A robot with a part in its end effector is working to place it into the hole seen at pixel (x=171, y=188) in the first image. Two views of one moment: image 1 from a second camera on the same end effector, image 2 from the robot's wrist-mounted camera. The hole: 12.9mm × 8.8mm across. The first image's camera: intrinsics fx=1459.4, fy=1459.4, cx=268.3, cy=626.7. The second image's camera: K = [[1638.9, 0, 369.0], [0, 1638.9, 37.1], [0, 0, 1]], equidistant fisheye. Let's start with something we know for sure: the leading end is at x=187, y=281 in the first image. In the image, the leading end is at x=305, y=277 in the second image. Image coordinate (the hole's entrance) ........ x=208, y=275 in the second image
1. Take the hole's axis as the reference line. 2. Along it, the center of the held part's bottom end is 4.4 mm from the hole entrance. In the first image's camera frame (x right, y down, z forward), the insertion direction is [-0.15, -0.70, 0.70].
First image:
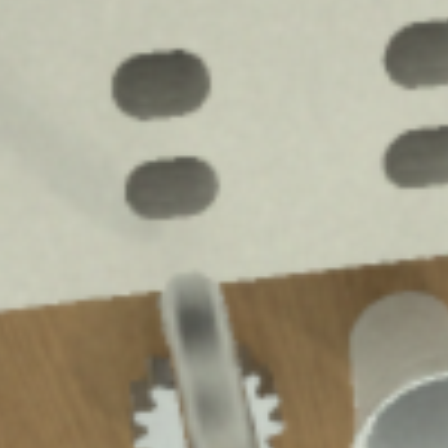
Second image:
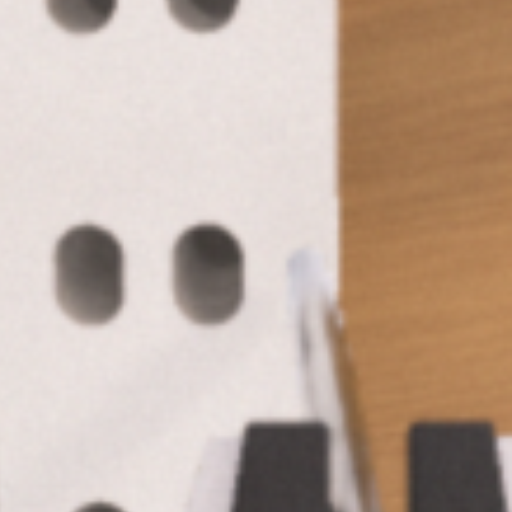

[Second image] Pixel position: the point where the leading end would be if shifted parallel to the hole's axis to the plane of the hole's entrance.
x=305, y=269

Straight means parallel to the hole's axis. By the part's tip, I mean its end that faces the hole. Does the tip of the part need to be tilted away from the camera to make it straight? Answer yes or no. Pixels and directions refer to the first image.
yes

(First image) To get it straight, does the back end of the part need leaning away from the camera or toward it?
Toward the camera

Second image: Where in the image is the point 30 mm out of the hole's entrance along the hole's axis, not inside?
x=190, y=336

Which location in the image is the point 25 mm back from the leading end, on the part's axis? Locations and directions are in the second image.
x=315, y=328

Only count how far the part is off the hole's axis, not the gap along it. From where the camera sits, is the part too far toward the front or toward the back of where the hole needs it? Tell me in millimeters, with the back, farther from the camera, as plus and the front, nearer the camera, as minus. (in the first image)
+11.8 mm

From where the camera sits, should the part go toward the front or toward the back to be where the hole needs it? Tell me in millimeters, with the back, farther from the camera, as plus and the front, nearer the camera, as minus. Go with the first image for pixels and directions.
-11.8 mm

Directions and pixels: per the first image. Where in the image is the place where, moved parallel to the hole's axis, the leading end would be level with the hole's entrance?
x=183, y=264

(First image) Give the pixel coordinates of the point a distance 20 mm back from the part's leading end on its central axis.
x=206, y=368

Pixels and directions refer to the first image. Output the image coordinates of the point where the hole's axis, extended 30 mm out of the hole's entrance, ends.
x=198, y=309

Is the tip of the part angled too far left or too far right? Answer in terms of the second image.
Too far left

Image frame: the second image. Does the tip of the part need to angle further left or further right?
Further right
